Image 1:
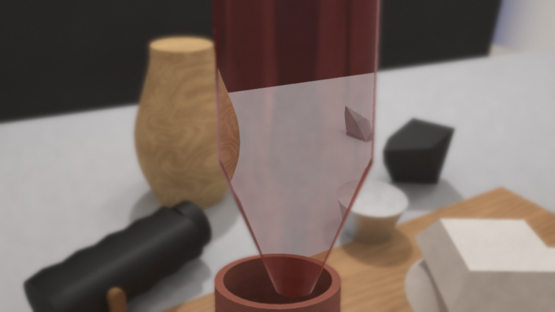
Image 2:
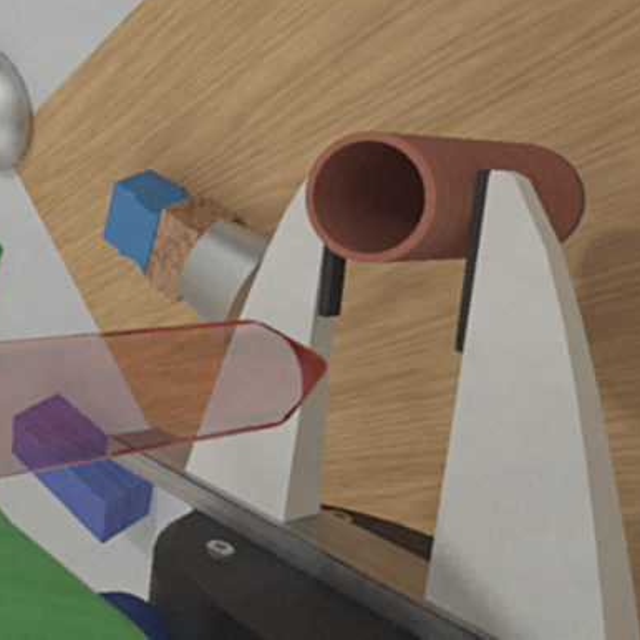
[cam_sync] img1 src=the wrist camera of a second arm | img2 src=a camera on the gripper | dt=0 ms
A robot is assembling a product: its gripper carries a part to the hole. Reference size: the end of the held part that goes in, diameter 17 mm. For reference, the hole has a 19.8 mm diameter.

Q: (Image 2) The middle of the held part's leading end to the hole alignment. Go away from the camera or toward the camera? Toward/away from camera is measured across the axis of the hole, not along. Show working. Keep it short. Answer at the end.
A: Image 2: leading end at [315, 364], hole at [365, 197]
Image 1: leading end at [294, 288], hole at [277, 277]
Let g be the gap along the axis, d the offset away from image 2's camera, and s the offset downward in image 2
s ≈ 27.7 mm
In image 2 it looks 6.9 mm out along the axis: 0.53 g + 0.84 d - 0.14 s = 6.9
In image 1 it looks -1.2 mm out along the axis: 0.91 g - 0.11 d - 0.41 s = -1.2
Solving: g = 11.8 mm, d = 5.4 mm
Final answer: Toward
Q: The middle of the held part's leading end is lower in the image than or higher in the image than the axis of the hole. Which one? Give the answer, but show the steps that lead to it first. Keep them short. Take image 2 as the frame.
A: Leading end at [315, 364], hole at [365, 197]
Gap along the axis ≈ 11.7 mm
Pushed straight in, it lands at [358, 359]
Its miss has a component of 162.0 px down in the image
Scale that way ≈ 5.84 px/mm
Offset = 162.0 / 5.84 = 27.7 mm
Final answer: Lower
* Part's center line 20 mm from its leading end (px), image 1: [295, 115]
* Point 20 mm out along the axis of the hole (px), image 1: [277, 169]
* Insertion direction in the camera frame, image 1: [0.00, 0.99, 0.17]
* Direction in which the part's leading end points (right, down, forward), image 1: [0.00, 0.99, 0.17]
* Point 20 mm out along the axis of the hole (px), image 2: [289, 195]
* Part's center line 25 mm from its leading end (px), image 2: [209, 379]
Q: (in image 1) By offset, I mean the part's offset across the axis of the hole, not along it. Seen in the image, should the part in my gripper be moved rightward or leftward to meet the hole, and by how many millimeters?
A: Leftward, 2.3 mm
